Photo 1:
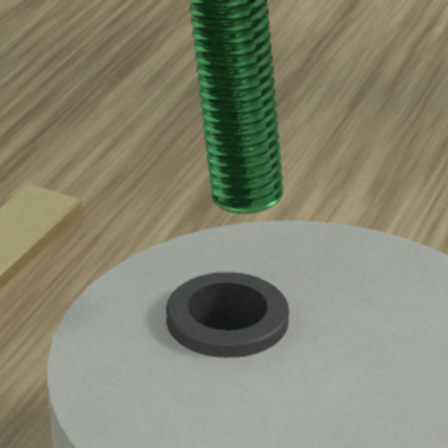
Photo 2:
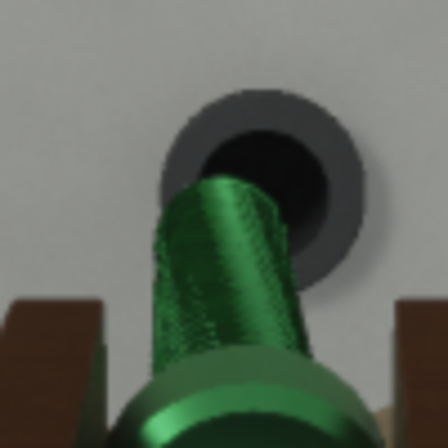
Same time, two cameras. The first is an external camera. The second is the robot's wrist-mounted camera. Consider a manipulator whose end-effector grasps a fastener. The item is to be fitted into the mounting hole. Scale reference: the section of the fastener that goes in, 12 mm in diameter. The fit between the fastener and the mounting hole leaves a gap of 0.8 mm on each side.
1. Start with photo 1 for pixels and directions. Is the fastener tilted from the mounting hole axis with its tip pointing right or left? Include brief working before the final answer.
Tip at (247, 195)
30 mm back along its center line: (230, 23)
If it were straight, that would be at (251, 25)
The difference has a component of 20.6 px left
At about 6.75 px/mm, that's 20.6 / 6.75 = 3.1 mm
Its tail end leans asin(3.1 / 30) = 6° that way, so its tip points right
Final answer: Right

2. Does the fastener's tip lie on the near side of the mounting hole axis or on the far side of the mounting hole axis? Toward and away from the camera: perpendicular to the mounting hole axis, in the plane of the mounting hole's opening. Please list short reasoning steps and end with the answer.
Tip at (247, 195), mounting hole at (227, 306)
Gap along the axis ≈ 21.1 mm
Pushed straight in, it lands at (245, 300)
Its miss has a component of 5.4 px to the far side
Scale that way ≈ 3.53 px/mm
Offset = 5.4 / 3.53 = 1.5 mm
Final answer: Far side

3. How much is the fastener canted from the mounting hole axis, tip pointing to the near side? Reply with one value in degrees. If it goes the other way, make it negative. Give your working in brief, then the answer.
Tip at (247, 195)
30 mm back along its center line: (230, 23)
If it were straight, that would be at (251, 25)
The difference has a component of 1.3 px to the far side
At about 3.03 px/mm, that's 1.3 / 3.03 = 0.4 mm
Its tail end leans asin(0.4 / 30) = 1° that way, so its tip points to the near side
Final answer: 1

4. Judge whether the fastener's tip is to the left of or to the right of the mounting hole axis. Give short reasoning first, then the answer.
Tip at (247, 195), mounting hole at (227, 306)
Gap along the axis ≈ 21.1 mm
Pushed straight in, it lands at (245, 300)
Its miss has a component of 17.8 px right
Scale that way ≈ 5.92 px/mm
Offset = 17.8 / 5.92 = 3.0 mm
Final answer: Right

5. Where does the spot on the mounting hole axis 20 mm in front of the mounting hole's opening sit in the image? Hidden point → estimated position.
(228, 206)

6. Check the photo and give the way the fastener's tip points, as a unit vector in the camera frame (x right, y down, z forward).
[0.03, 0.79, 0.62]

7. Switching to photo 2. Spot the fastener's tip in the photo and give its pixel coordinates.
(219, 239)

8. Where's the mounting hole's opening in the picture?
(262, 196)

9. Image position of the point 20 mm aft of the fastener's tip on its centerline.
(226, 312)

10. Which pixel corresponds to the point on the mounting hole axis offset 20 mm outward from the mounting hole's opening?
(256, 241)

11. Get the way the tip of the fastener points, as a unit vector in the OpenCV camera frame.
[-0.08, -0.11, 0.99]

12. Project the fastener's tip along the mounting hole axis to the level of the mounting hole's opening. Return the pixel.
(228, 192)
